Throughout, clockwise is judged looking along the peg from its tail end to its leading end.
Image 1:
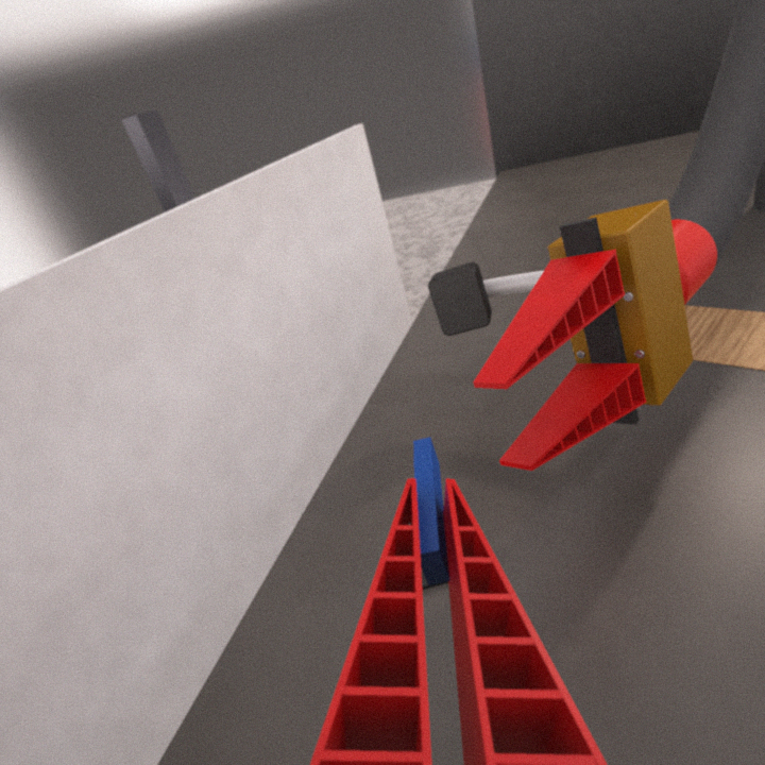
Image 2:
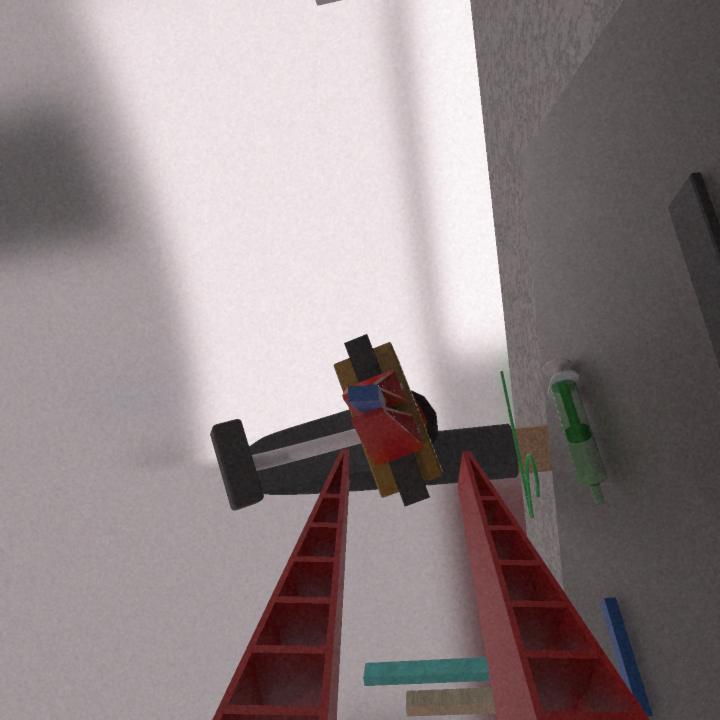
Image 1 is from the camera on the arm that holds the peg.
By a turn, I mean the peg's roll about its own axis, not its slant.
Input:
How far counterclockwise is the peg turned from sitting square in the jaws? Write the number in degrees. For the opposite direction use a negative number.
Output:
18.1
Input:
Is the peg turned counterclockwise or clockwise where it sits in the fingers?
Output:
Counterclockwise
